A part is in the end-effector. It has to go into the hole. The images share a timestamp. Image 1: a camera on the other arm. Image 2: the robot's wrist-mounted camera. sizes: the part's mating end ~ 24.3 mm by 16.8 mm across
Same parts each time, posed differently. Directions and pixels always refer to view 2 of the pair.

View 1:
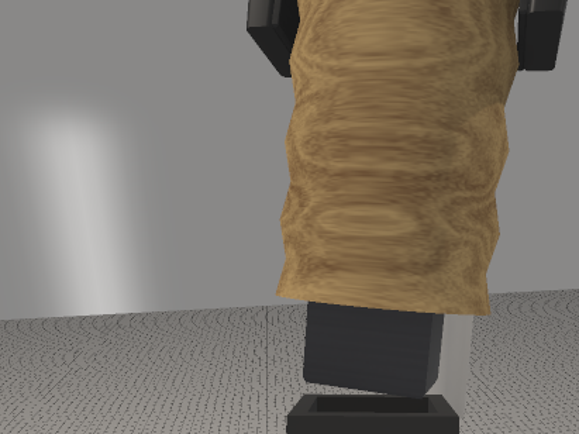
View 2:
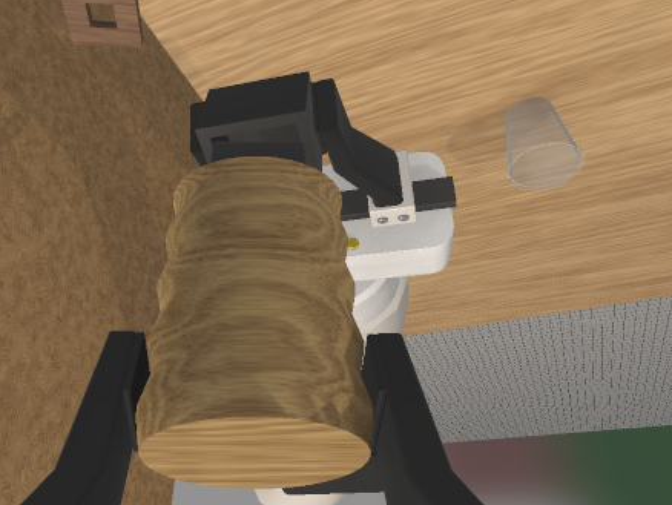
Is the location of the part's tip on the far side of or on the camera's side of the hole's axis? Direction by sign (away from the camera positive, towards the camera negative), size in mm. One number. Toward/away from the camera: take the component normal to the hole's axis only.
0.0

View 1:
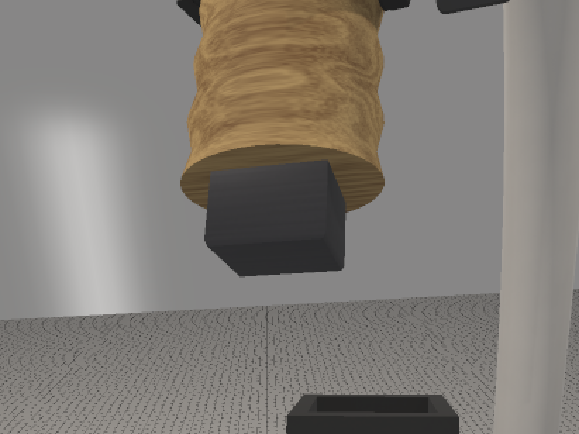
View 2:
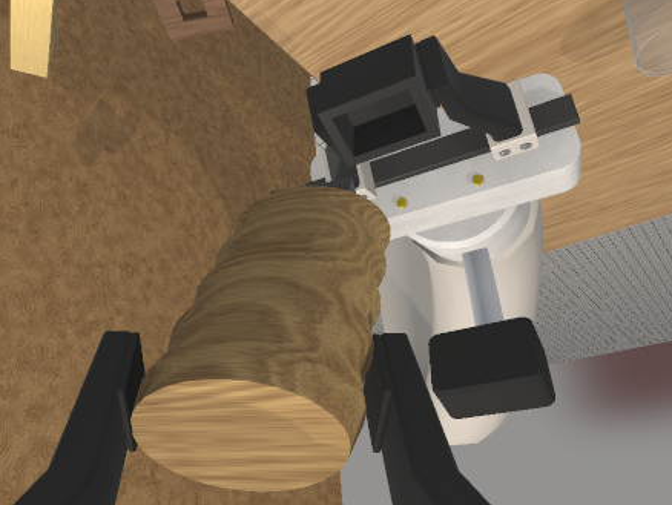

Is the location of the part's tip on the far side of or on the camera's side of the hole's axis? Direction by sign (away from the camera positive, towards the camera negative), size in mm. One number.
7.3

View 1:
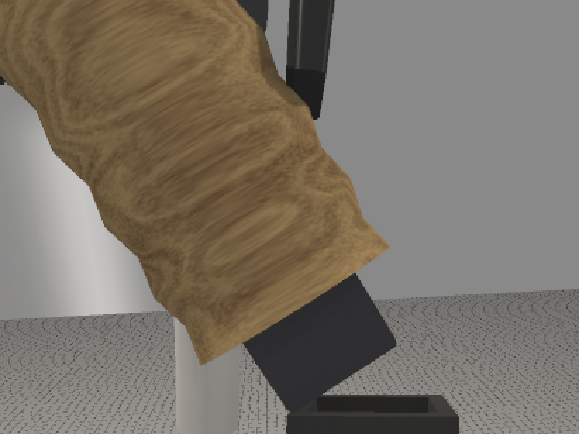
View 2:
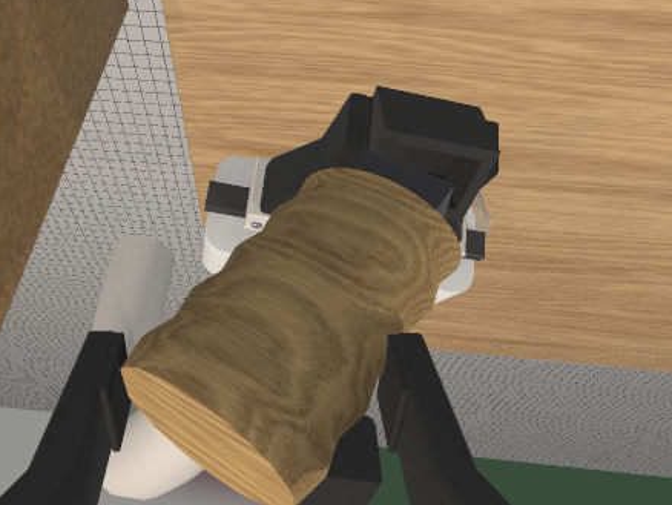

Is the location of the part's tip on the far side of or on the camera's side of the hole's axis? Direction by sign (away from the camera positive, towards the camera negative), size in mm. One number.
-2.6

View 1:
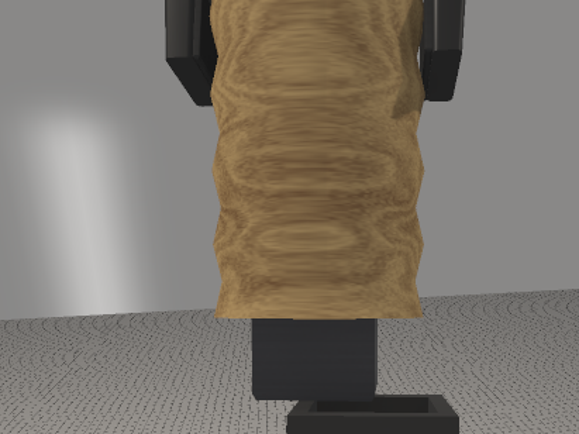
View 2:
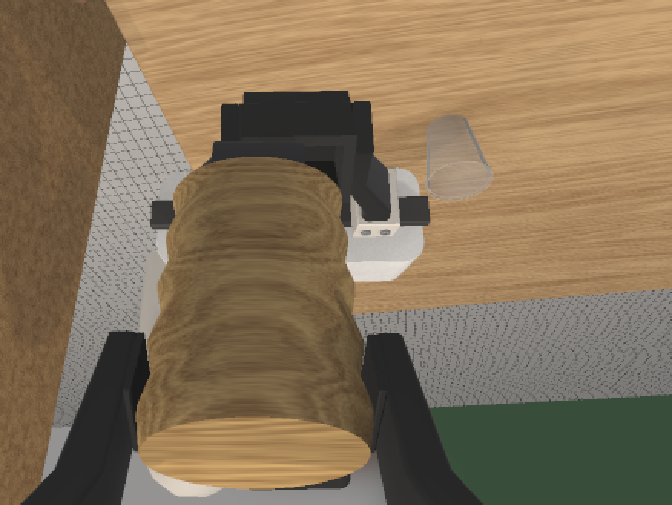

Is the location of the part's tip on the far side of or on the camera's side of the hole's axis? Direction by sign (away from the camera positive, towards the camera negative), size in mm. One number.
-3.7

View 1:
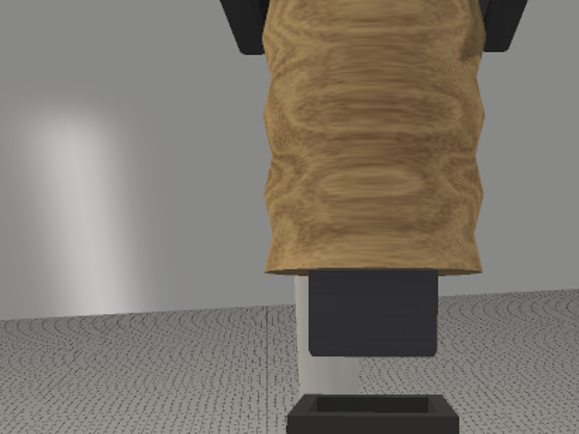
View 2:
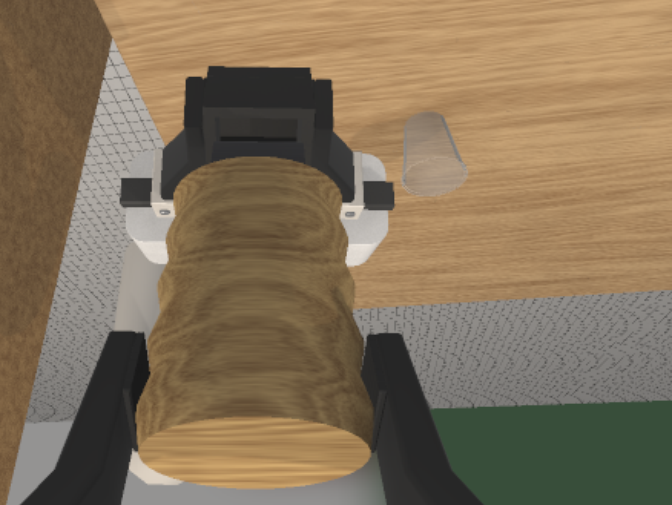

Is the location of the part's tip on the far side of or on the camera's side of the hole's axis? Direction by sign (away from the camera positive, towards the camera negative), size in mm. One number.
0.0
